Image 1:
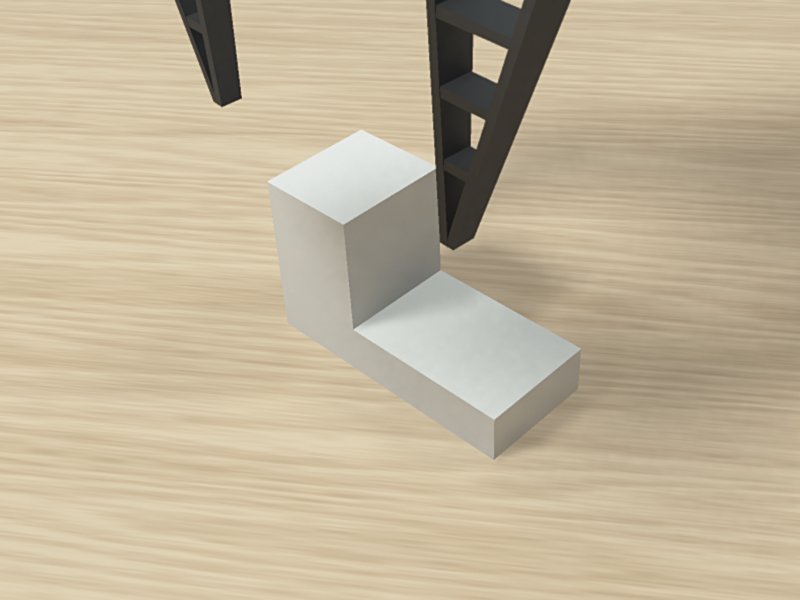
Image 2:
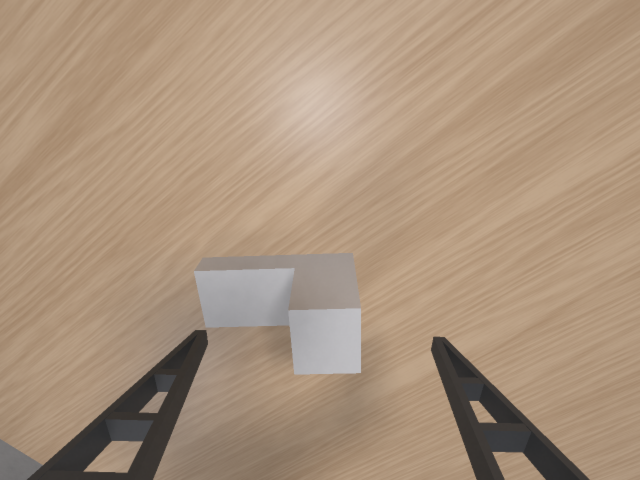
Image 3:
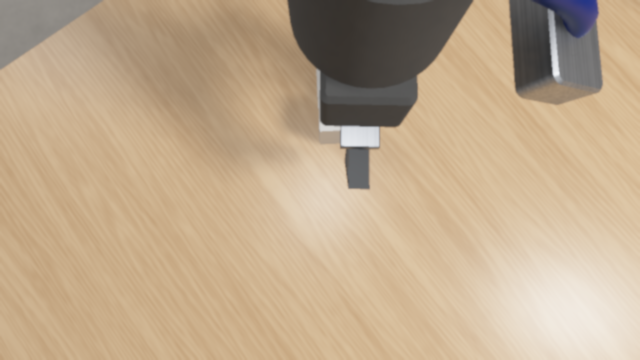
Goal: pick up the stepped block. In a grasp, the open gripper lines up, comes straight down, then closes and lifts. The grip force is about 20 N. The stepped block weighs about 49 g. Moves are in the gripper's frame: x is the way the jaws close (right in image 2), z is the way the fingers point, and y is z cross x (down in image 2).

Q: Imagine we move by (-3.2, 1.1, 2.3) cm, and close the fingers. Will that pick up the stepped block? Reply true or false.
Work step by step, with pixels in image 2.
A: Open fingertips: (150, 319) and (338, 325)
Their height above the table: 2.9 cm
Way in: a finger hits the stepped block at (349, 356).
Answer: false
